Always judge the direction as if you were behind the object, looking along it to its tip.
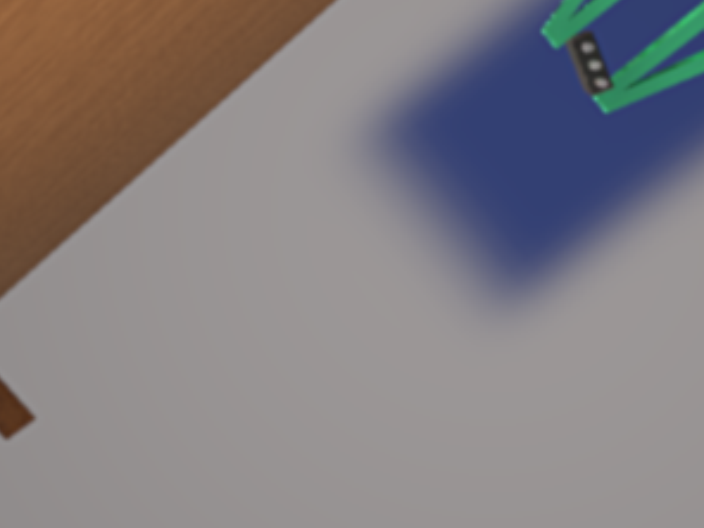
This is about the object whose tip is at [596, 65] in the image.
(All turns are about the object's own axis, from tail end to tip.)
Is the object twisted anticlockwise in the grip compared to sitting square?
Yes
